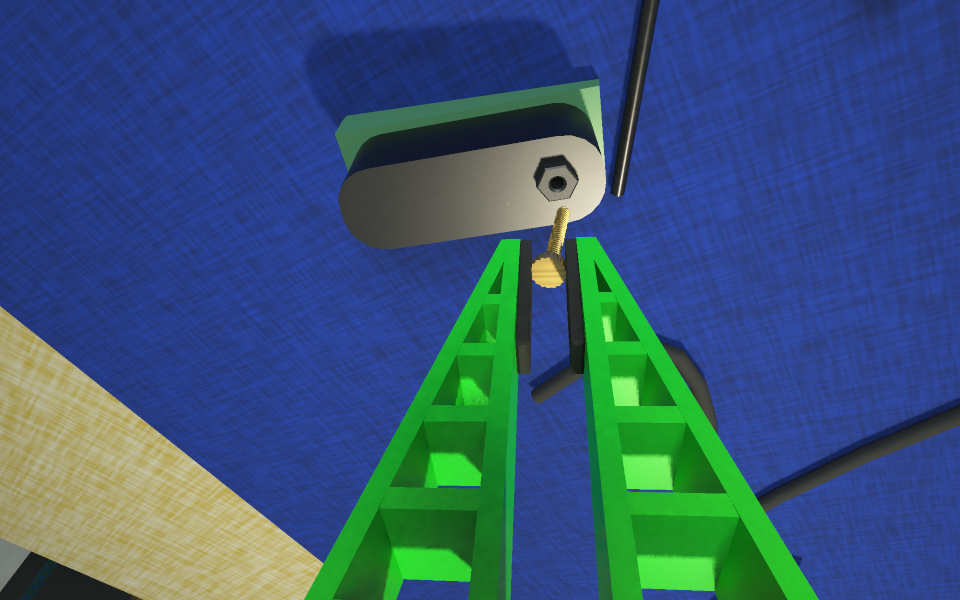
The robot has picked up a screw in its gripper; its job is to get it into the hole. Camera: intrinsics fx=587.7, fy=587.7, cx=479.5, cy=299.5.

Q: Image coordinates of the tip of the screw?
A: (563,211)
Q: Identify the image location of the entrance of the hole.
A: (557,184)
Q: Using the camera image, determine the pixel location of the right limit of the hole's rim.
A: (564,183)
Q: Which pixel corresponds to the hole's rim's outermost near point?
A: (556,178)
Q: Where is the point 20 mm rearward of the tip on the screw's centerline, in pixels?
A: (551,261)
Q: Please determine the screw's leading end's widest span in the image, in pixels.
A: 13 px
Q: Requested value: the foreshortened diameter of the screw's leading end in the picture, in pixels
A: 11 px
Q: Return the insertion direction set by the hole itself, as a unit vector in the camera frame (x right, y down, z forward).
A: [0.03, -0.61, 0.79]
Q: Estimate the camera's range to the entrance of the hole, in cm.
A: 15.8 cm
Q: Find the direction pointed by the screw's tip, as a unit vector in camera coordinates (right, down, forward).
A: [0.23, -0.61, 0.76]
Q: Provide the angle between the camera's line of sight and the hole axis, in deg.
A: 27.3 degrees
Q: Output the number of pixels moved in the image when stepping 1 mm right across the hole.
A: 3.9
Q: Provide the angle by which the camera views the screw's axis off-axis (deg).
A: 29.9 degrees
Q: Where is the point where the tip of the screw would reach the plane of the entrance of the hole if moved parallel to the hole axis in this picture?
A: (555,166)
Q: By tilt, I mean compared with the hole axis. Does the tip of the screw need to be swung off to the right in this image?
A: No.
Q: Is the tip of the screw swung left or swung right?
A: It's swung right.
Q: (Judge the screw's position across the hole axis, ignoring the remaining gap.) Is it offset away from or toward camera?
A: Toward
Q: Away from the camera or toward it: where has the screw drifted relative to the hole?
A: Toward it
